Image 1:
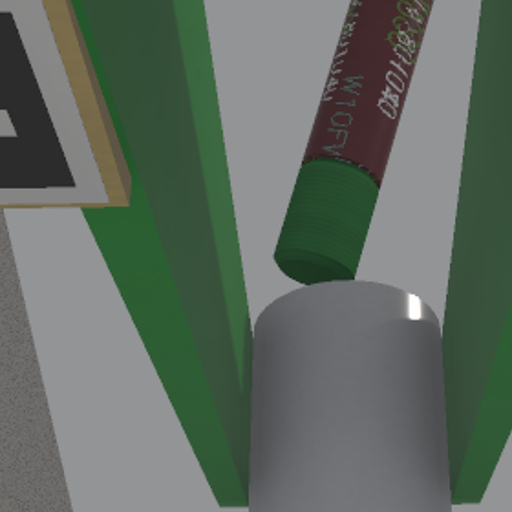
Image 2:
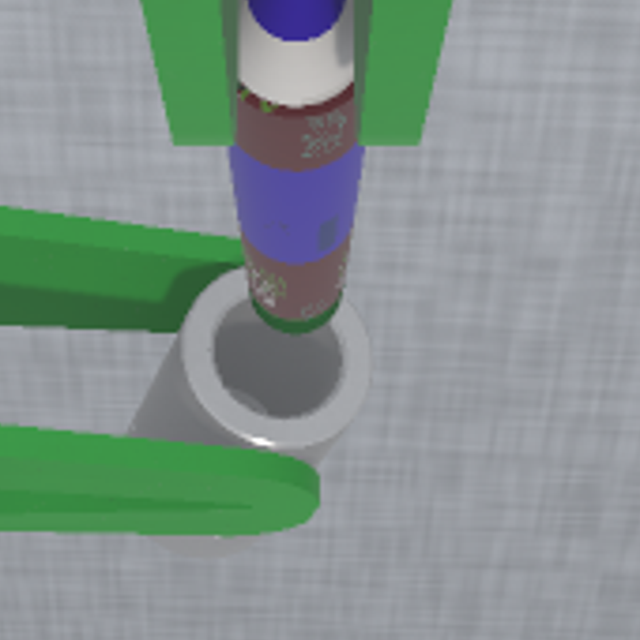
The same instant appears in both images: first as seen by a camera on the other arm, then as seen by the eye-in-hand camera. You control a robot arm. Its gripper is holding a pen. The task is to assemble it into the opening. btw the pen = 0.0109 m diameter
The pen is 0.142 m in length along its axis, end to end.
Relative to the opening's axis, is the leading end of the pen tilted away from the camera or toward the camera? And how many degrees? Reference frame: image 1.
14° away
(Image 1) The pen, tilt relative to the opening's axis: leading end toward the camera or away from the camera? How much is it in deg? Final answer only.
14° away
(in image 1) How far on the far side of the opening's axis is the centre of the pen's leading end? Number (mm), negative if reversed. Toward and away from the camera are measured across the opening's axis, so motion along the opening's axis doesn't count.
0
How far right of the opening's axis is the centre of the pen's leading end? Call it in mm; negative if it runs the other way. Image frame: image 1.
-4
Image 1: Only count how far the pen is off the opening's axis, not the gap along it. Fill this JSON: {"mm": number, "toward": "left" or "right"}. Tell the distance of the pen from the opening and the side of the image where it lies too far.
{"mm": 4, "toward": "left"}
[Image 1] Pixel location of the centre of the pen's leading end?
(311,274)
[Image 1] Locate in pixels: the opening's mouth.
(347,332)
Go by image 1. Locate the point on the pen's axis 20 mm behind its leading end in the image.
(352,137)
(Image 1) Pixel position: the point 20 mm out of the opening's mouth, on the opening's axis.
(344,205)
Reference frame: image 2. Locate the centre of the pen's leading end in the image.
(295,288)
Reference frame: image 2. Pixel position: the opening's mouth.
(279,352)
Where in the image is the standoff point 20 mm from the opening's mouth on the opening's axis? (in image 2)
(322,285)
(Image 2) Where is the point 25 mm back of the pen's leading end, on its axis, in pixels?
(295,256)
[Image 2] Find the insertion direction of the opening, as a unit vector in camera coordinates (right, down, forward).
[-0.23, 0.51, 0.83]
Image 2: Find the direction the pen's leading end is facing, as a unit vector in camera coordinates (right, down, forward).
[0.01, 0.27, 0.96]
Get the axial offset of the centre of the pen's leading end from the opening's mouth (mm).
9
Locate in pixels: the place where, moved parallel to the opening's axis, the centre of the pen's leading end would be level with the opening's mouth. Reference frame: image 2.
(278,317)
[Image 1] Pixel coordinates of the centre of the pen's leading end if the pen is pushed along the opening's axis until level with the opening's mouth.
(311,332)
